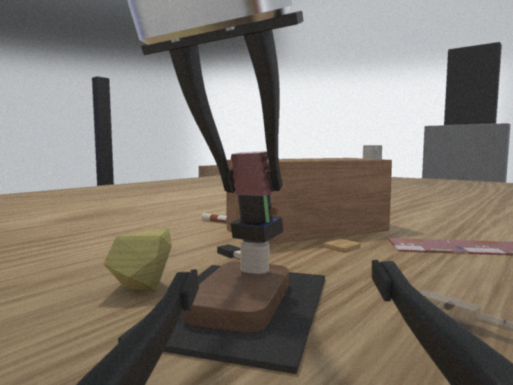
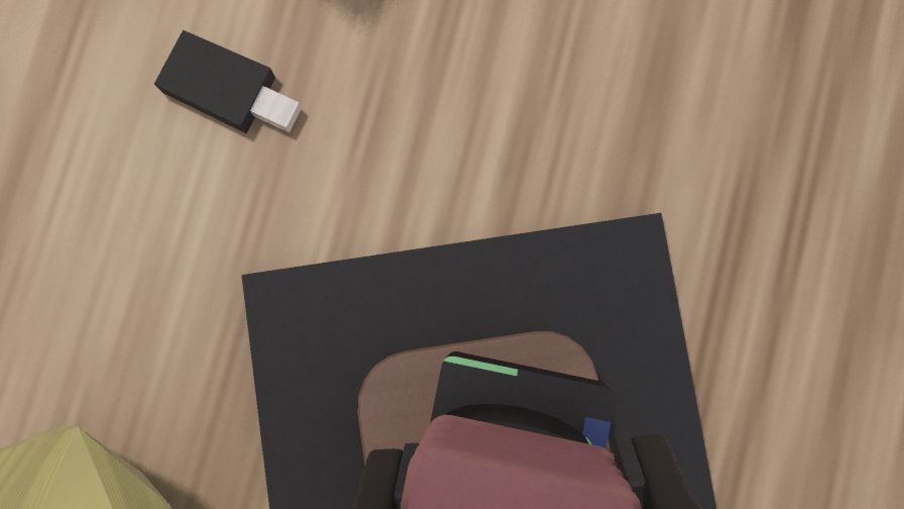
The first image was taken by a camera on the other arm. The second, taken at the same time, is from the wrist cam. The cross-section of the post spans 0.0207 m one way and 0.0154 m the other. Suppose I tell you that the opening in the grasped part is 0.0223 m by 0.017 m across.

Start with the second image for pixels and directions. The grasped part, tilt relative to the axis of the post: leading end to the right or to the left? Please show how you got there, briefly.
Leading end at (515, 432)
50 mm back along its center line: (519, 497)
If it were straight, that would be at (546, 453)
The difference has a component of 27.2 px to the left
At about 7.89 px/mm, that's 27.2 / 7.89 = 3.4 mm
Its tail end leans asin(3.4 / 50) = 4° that way, so its leading end points to the right
So: Right

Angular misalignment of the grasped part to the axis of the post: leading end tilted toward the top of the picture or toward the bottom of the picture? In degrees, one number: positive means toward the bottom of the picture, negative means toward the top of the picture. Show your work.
Leading end at (515, 432)
50 mm back along its center line: (519, 497)
If it were straight, that would be at (546, 453)
The difference has a component of 44.5 px toward the bottom of the picture
At about 8.1 px/mm, that's 44.5 / 8.1 = 5.5 mm
Its tail end leans asin(5.5 / 50) = 6° that way, so its leading end points toward the top of the picture
So: -6

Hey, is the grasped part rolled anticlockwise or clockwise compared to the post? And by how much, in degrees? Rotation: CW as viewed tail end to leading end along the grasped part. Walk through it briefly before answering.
Across its leading end, its midline runs from (434, 415) to (596, 449)
Matched to the post, that would run from (434, 444) to (597, 420)
So it's rolled about 20° clockwise
So: Clockwise, 20°

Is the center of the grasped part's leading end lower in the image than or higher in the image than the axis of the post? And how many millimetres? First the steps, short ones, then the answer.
Leading end at (515, 432), post at (509, 450)
Gap along the axis ≈ 3.7 mm
Pushed straight on, it lands at (513, 431)
Its miss has a component of 19.3 px toward the top of the picture
Scale that way ≈ 5.51 px/mm
Offset = 19.3 / 5.51 = 3.5 mm
So: Higher, 3.5 mm

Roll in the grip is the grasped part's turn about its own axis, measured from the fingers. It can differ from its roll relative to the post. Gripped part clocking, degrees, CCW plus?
-15°

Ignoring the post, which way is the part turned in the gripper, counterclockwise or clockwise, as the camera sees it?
It's turned clockwise in the gripper.

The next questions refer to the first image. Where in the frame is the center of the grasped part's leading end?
(257, 234)

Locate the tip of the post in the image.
(254, 240)

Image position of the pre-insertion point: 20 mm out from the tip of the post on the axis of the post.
(254, 213)

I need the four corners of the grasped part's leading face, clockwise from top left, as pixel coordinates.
(231, 238), (251, 228), (284, 231), (265, 242)

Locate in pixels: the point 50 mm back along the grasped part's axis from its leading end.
(250, 166)

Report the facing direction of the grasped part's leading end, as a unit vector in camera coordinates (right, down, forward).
[0.11, 0.98, 0.18]

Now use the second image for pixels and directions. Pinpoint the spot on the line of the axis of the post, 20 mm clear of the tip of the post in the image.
(518, 459)

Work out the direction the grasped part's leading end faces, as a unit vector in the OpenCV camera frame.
[0.06, 0.03, 1.00]

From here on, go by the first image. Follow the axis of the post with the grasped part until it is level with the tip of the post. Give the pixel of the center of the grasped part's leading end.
(257, 239)
